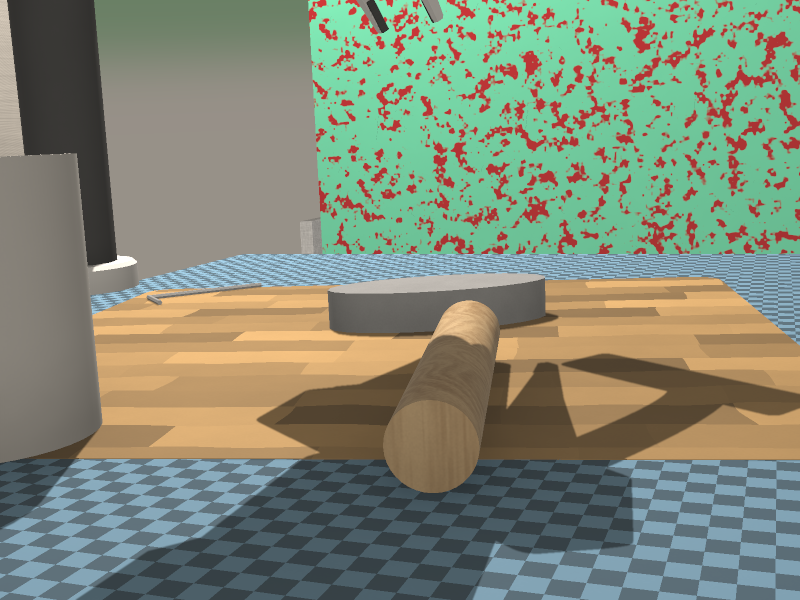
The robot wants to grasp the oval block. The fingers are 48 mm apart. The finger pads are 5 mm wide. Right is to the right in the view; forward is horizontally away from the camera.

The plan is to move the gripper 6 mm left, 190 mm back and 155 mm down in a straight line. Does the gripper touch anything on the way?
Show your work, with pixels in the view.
Path of the gripper's tip: [409, 26] to [416, 387]
Height above the table: 165 mm to 10 mm
After 214 mm, a finger hits the rod at [453, 337].
Answer: Yes
